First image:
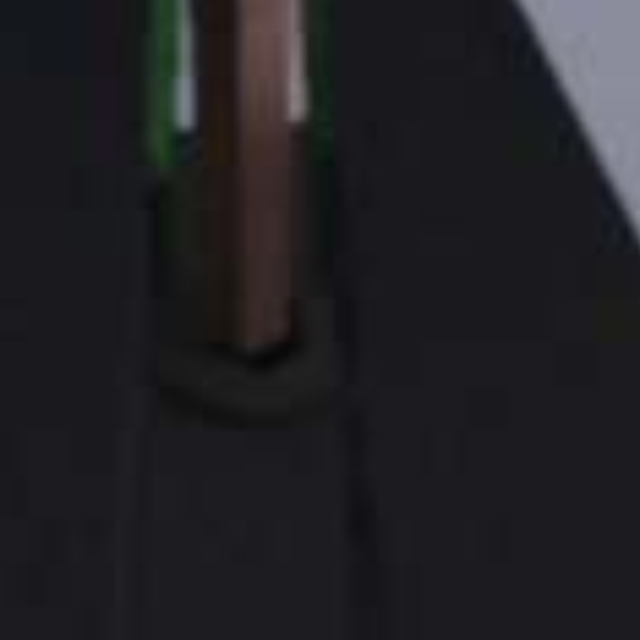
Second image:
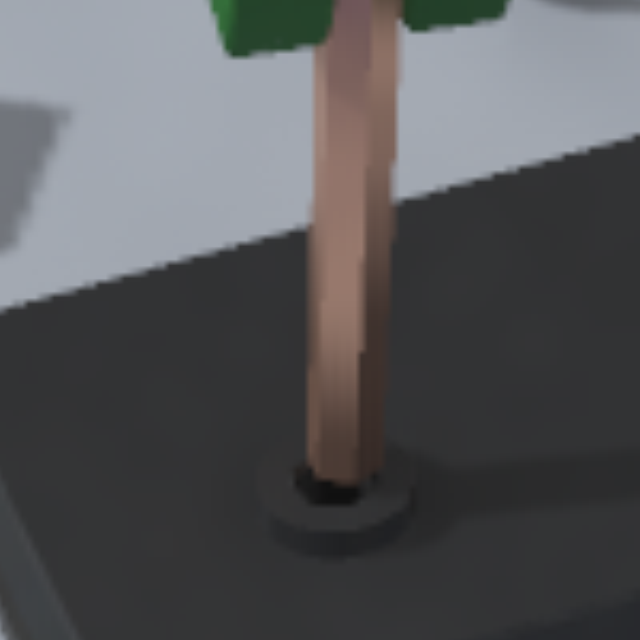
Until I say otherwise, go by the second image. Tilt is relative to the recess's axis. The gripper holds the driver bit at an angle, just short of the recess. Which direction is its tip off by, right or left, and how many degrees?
Left, 3 degrees
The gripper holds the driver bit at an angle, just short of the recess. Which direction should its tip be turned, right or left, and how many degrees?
Right, 3 degrees
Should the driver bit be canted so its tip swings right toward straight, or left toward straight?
Right
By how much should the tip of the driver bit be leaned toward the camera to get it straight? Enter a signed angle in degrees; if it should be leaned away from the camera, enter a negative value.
-3°
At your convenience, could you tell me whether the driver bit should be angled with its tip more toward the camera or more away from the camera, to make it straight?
Away
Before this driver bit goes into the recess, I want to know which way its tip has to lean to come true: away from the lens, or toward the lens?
Away from the lens
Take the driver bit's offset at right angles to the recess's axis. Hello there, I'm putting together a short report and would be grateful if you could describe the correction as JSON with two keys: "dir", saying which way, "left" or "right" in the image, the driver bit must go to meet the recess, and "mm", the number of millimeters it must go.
{"dir": "left", "mm": 1}
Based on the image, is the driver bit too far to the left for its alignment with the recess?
No
